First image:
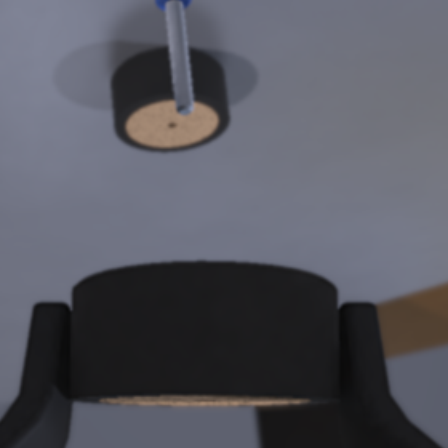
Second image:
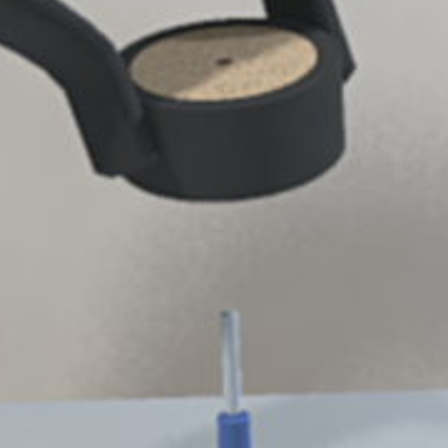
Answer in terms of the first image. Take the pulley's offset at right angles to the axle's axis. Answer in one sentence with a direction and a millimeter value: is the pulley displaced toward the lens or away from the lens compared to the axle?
It is displaced 2.1 mm away from the lens.

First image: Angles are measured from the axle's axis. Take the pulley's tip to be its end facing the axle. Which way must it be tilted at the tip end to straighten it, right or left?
left

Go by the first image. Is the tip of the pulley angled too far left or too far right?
Too far right

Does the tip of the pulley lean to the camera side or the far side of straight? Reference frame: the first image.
It leans to the camera side, by 3.7°.
